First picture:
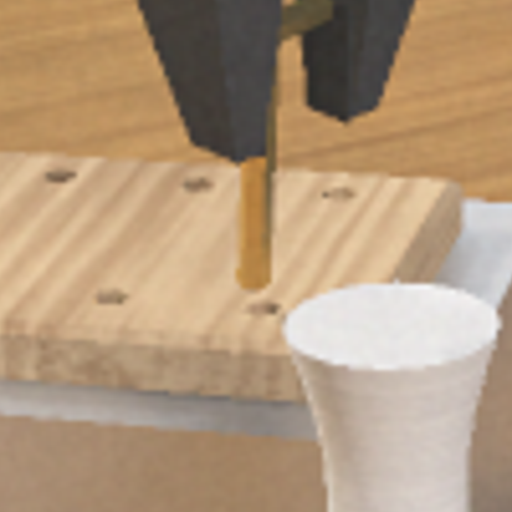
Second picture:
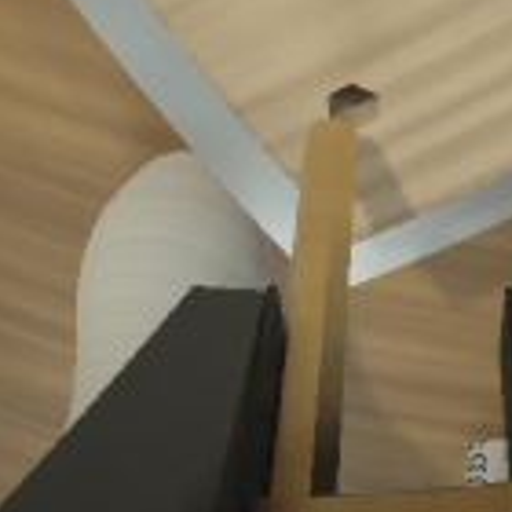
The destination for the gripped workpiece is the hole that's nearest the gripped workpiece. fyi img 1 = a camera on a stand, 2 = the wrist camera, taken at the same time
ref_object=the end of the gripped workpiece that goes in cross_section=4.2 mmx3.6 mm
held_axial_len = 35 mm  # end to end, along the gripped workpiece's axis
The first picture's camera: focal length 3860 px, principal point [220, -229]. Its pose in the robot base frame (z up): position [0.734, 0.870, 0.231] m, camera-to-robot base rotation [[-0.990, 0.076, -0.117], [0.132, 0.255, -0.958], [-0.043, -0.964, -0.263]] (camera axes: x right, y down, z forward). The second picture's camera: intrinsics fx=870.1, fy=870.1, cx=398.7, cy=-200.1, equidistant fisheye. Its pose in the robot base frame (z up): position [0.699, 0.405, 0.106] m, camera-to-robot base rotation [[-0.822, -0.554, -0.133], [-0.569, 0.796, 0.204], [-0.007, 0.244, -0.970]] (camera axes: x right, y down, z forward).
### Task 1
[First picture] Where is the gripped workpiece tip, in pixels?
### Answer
[253, 284]
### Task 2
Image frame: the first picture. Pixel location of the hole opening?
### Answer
[262, 308]
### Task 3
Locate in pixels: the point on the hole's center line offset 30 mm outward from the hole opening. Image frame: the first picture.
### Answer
[252, 76]
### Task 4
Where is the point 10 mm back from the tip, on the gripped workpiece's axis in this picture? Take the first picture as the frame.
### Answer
[256, 210]
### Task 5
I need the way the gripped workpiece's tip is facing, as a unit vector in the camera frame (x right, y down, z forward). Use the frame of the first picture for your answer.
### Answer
[-0.03, 0.94, 0.33]
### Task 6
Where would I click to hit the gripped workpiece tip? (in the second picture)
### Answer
[332, 134]
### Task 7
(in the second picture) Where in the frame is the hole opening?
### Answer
[353, 107]
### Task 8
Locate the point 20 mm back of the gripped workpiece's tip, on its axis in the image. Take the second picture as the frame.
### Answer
[313, 340]
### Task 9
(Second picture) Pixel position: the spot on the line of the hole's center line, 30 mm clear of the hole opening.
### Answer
[325, 399]
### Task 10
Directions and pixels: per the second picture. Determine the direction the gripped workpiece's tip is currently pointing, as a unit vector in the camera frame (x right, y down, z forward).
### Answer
[0.00, -0.34, 0.94]
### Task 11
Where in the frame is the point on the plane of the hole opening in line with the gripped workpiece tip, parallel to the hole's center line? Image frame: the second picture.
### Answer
[335, 109]
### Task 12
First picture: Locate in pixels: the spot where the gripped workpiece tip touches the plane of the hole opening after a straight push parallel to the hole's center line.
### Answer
[254, 312]
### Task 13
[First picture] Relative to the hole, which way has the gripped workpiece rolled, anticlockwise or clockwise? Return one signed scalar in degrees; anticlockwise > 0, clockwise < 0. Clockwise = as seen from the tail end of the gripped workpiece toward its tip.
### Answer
-22
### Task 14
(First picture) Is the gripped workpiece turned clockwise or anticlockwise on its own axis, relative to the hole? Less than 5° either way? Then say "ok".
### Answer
Clockwise
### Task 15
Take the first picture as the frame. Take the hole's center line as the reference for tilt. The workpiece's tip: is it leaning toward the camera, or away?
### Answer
away
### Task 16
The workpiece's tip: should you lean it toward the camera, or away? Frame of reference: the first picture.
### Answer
toward
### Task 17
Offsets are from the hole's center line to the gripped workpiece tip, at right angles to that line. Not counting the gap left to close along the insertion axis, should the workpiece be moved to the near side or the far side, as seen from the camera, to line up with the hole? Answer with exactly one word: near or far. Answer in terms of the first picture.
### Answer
far
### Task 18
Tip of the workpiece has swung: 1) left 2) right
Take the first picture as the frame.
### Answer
1
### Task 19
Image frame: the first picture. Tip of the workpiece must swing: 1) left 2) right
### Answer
2
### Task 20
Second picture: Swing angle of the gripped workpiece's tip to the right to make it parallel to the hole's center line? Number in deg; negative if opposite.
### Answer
+1
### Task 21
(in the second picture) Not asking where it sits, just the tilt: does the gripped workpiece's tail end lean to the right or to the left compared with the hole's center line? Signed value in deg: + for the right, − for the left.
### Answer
+1
